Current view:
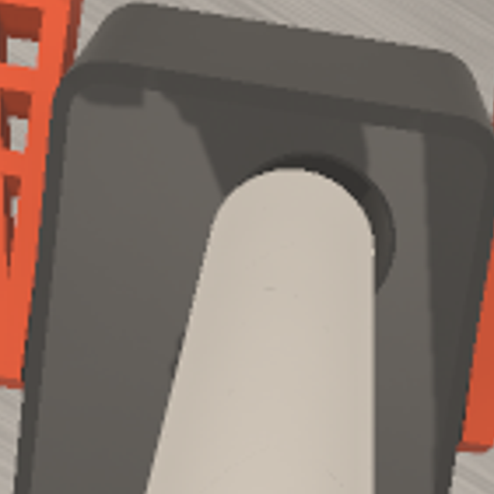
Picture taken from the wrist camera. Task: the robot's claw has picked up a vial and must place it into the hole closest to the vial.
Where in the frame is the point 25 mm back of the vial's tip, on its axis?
[282, 324]
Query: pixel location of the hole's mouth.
[308, 239]
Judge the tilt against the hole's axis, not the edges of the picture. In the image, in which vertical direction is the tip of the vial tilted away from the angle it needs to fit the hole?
Up
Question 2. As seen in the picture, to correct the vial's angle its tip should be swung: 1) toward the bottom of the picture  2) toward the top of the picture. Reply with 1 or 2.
1
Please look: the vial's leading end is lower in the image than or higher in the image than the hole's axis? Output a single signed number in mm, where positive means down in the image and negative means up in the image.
-4
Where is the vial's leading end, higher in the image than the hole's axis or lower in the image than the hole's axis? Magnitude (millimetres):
4 mm higher
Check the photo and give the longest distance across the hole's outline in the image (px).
164
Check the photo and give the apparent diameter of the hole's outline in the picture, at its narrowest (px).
159
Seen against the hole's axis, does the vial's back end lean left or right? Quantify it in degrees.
1.2 degrees left
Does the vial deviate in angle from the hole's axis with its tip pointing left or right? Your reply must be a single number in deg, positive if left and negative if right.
-1.2
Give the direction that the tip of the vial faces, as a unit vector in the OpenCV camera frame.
[-0.04, -0.41, 0.91]
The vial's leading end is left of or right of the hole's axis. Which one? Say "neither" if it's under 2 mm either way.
neither
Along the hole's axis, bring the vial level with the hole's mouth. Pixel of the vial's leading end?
[295, 200]
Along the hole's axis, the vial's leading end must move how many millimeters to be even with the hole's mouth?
Hard to tell when looking along the axis: about 16 to 42 mm. A side view would help.
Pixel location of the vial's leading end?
[292, 247]
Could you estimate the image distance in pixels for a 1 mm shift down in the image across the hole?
8.9
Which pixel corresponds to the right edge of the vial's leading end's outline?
[365, 247]
